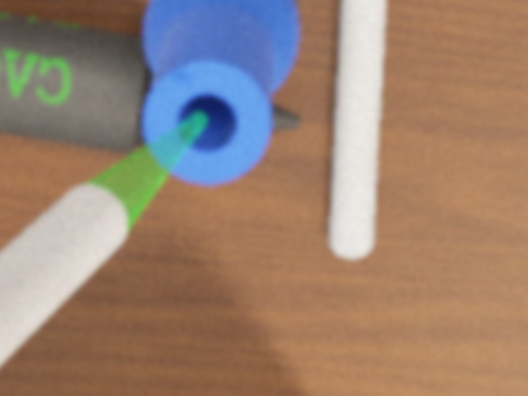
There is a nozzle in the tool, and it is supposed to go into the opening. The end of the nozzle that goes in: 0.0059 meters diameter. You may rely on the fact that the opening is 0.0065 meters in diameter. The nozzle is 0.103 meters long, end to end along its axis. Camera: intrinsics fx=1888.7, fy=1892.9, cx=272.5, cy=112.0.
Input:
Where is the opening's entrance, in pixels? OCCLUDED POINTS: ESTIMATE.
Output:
(207, 123)

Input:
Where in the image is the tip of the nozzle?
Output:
(201, 118)

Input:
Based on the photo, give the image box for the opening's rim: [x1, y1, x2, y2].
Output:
[176, 93, 237, 152]

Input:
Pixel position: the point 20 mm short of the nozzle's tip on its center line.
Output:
(126, 188)

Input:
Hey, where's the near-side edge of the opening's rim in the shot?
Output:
(212, 93)

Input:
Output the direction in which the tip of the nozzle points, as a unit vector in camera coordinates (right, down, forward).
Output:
[0.31, -0.32, 0.89]

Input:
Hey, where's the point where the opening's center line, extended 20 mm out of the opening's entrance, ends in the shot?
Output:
(198, 178)

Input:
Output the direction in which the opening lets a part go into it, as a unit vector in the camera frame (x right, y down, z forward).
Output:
[0.01, -0.26, 0.97]

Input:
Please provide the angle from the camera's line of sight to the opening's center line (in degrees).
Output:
16

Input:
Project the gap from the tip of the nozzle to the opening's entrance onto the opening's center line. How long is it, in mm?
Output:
4.9 mm

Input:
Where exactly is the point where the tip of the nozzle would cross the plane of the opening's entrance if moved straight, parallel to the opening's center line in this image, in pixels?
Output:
(203, 106)

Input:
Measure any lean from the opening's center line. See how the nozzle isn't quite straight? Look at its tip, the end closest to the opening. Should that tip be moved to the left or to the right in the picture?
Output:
Left

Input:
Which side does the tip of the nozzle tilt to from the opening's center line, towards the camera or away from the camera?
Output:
towards

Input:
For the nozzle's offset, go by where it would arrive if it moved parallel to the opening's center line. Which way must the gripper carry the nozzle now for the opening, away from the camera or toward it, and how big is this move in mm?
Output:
Away from the camera, 1.7 mm.

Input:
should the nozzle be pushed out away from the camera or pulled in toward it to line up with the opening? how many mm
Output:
pushed out away from the camera, 1.7 mm
